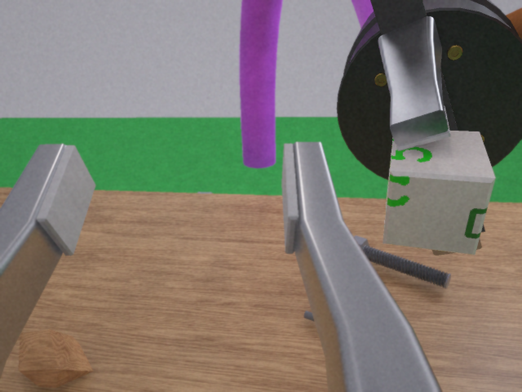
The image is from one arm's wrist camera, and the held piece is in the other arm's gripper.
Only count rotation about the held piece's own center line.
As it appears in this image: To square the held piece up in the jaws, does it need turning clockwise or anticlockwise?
anticlockwise

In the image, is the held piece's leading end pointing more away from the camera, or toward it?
toward

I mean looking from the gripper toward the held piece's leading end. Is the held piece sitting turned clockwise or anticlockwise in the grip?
anticlockwise
